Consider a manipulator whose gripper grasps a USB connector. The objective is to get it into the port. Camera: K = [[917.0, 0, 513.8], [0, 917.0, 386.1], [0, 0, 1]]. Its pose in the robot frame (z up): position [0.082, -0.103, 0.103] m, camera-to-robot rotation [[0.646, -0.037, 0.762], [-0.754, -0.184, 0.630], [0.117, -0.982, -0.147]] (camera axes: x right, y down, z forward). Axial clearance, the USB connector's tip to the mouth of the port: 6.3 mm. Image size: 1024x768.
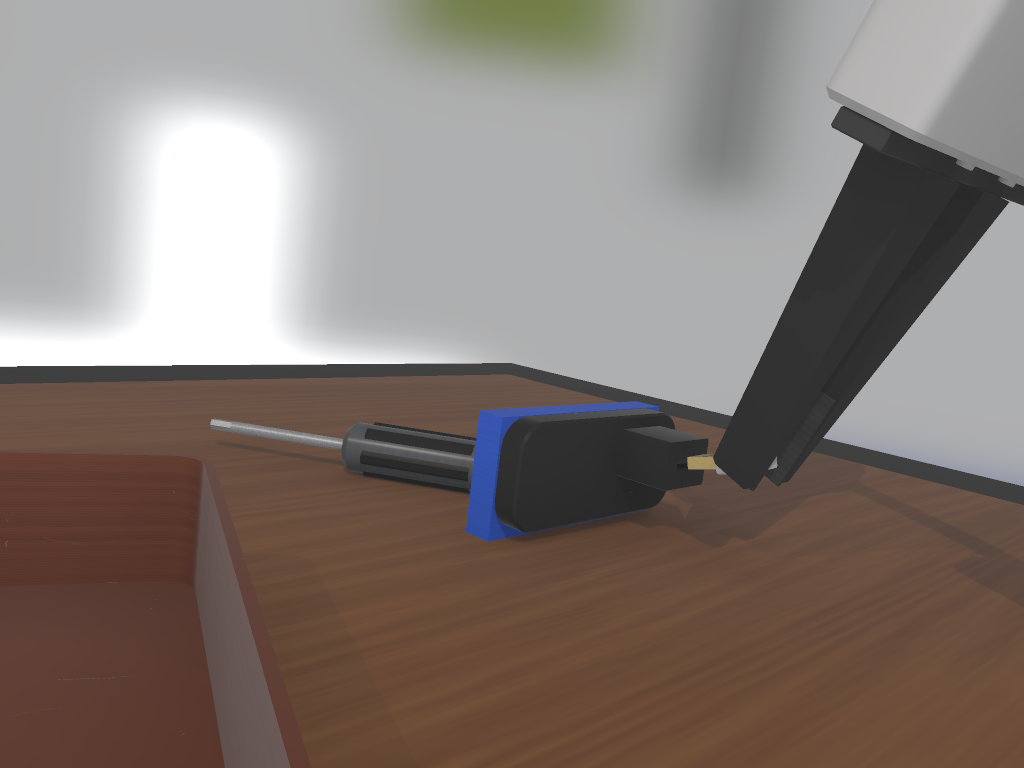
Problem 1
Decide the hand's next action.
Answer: Swing the USB connector's rear end 14.2 degrees toward the bottom of the picture, pivoting on its tip. Move the USB connector 1.8 mm toward the bottom of the picture and 4.8 mm away from the viewer. Then push it straight in.

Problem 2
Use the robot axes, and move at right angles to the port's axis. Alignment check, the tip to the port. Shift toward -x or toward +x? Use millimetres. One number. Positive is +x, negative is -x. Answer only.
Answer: 4.3

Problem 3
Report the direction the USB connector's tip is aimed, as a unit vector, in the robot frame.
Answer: [0.00, 0.97, -0.23]

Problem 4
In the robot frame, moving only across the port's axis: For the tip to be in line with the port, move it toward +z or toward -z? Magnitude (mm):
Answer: -z, 2.9 mm

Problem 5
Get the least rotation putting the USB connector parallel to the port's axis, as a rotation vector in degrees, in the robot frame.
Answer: [14, -1, -4]
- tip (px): (695, 461)
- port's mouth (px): (686, 464)
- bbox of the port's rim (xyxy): [676, 456, 696, 472]
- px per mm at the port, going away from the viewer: 1.4
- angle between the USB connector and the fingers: 52.2 degrees
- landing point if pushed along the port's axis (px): (681, 457)
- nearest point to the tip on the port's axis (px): (700, 468)
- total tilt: 14.2 degrees
